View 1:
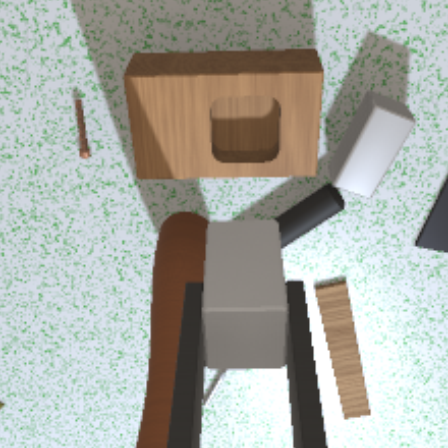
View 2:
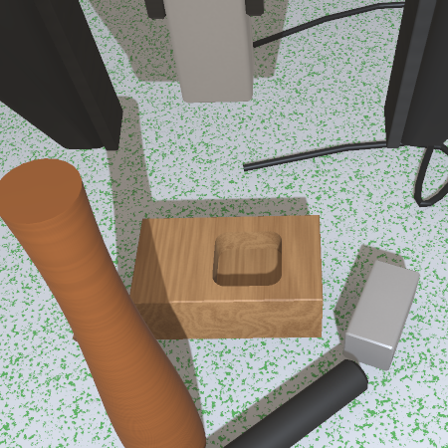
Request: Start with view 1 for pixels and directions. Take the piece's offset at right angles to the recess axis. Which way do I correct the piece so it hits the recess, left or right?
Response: right

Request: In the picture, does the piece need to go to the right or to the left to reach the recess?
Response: It needs to go to the right.

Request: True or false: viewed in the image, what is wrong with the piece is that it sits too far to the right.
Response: False
